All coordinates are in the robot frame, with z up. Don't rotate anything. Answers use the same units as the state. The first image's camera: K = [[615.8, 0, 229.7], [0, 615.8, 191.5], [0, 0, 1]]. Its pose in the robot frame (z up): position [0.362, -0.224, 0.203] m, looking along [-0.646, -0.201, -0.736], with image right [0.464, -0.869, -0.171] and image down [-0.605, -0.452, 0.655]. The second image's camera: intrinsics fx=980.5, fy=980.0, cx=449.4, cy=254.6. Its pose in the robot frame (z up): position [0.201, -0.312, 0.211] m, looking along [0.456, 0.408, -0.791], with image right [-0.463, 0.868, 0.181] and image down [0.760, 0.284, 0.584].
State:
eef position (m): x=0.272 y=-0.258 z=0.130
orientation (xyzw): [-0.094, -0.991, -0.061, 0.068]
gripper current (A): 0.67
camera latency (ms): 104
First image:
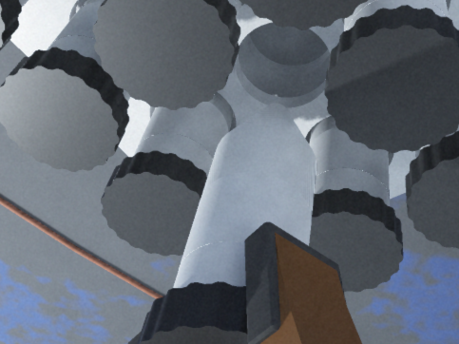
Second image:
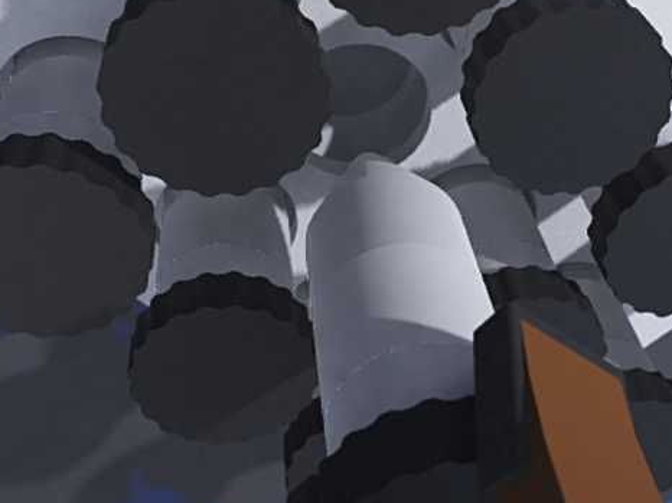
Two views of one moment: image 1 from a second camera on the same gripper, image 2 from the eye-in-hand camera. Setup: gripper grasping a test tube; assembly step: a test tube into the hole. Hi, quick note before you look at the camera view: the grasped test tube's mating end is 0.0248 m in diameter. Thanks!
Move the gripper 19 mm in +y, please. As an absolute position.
x=0.272 y=-0.239 z=0.130
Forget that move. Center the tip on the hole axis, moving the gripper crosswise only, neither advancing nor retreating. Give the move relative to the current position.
x=0.001 y=0.001 z=0.000
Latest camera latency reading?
104 ms
